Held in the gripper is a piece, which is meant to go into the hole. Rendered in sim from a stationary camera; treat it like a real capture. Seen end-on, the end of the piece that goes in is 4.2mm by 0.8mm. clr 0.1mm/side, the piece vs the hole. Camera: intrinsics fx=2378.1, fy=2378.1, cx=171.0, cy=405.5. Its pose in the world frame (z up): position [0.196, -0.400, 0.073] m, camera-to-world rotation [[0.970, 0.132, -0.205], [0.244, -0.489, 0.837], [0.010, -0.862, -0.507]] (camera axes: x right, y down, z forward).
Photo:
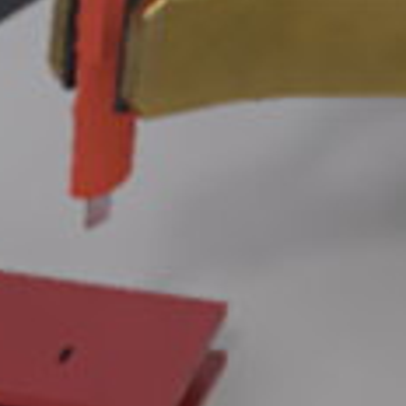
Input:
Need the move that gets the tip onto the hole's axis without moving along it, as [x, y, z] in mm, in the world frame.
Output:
[-2.9, -6.4, 0.0]

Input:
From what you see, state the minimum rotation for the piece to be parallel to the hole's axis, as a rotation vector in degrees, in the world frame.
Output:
[-17, -9, 0]

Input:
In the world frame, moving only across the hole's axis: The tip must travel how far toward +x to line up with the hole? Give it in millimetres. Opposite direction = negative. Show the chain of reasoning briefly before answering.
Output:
Move to the right ≈ -4.6 mm, along [0.96, 0.28, 0.00]
Move away from the viewer ≈ -5.4 mm, along [-0.28, 0.96, 0.00]
x: -4.6 × 0.96 + -5.4 × -0.28 = -2.9 mm
Answer: -2.9

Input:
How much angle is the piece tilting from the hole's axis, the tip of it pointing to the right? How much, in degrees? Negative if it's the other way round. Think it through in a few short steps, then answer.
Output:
Tip at (97, 223)
30 mm back along its center line: (111, 59)
If it were straight, that would be at (95, 21)
The difference has a component of 14.4 px to the right
At about 7.58 px/mm, that's 14.4 / 7.58 = 1.9 mm
Its top leans asin(1.9 / 30) = 4° that way, so its tip points to the left
Answer: -4

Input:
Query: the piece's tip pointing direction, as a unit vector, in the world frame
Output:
[-0.15, 0.29, -0.95]

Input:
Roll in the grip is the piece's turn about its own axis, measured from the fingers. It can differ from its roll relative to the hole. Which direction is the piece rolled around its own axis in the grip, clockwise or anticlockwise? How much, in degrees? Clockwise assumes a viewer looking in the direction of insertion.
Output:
Can't tell exactly from this view: probably between 13° clockwise and 42° anticlockwise. I'd look again from closer, or from another side.

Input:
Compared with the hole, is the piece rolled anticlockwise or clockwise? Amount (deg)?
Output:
Hard to tell from this view: somewhere between 48° clockwise and 7° anticlockwise. I'd look again from closer, or from another side.

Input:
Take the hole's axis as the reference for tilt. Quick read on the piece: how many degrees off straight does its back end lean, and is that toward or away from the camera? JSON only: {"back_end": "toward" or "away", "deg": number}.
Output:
{"back_end": "toward", "deg": 18}

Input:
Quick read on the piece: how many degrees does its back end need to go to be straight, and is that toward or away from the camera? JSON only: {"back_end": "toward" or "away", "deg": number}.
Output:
{"back_end": "away", "deg": 18}

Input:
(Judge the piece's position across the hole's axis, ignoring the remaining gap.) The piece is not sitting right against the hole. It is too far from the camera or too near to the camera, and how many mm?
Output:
Too far from the camera, by 5.4 mm.

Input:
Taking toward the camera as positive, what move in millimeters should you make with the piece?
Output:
5.4 mm

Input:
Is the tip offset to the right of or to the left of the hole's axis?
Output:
Right

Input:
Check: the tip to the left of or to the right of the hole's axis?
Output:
Right
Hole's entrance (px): (65, 354)
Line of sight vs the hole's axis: 61°
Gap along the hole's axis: 18.0 mm
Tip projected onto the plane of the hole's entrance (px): (97, 336)
